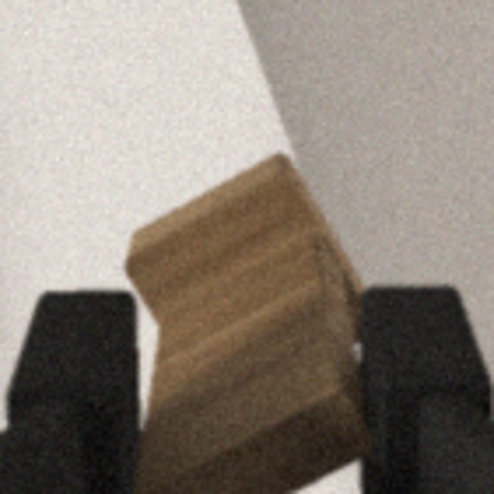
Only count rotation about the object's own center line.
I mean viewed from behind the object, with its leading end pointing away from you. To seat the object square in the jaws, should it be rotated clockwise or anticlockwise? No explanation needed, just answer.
Clockwise

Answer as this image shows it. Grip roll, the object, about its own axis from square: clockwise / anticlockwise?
Anticlockwise
